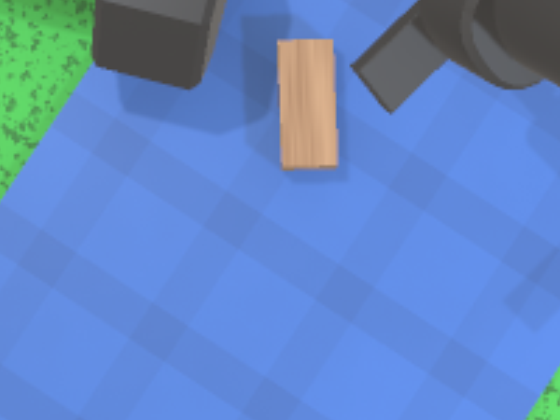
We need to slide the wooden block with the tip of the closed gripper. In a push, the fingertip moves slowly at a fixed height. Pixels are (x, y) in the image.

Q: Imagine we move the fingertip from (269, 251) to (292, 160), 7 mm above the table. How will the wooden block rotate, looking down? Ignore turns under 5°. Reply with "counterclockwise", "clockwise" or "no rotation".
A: no rotation
